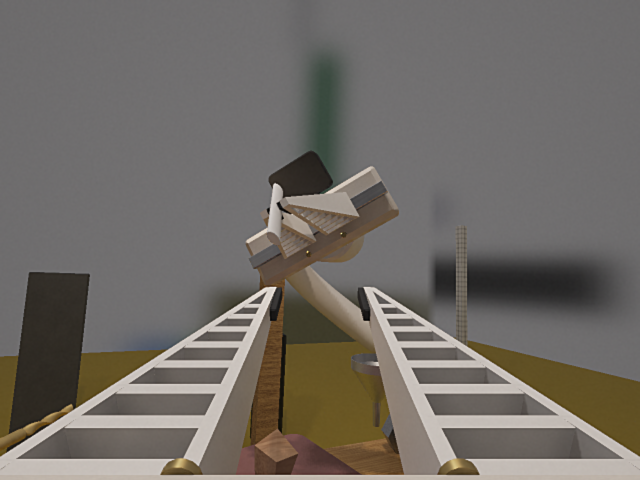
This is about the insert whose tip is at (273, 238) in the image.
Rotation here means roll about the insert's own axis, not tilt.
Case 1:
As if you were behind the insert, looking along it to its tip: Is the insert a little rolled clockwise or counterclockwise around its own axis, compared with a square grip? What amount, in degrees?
4° clockwise
